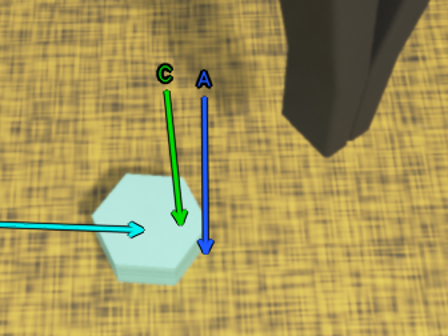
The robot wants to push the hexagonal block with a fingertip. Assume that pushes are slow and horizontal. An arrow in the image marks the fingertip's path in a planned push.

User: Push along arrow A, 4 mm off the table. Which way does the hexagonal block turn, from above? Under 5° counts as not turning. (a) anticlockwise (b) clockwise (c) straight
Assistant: b

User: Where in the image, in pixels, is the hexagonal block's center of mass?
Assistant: (150, 229)

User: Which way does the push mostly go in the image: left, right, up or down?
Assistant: down
